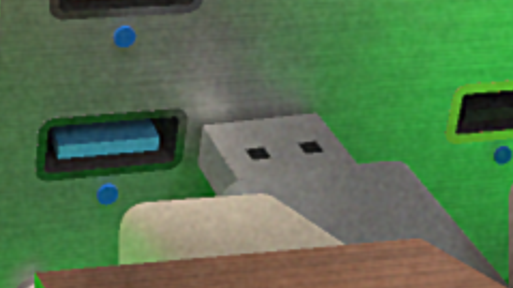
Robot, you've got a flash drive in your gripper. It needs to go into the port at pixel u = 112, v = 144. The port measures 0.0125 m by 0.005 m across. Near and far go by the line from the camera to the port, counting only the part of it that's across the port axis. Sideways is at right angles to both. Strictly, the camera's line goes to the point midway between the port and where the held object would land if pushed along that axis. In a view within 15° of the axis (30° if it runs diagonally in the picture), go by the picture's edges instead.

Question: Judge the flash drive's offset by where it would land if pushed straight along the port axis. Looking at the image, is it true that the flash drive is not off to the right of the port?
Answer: No
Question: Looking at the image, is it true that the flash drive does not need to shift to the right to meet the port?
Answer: Yes
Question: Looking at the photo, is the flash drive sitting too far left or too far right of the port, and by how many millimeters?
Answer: Too far right, 12.2 mm
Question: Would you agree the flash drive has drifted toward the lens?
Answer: No
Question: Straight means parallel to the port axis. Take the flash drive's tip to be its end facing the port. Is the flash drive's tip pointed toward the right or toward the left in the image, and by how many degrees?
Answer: Toward the left, 2.4°
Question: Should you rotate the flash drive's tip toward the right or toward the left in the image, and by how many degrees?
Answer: Toward the right, 2.4°
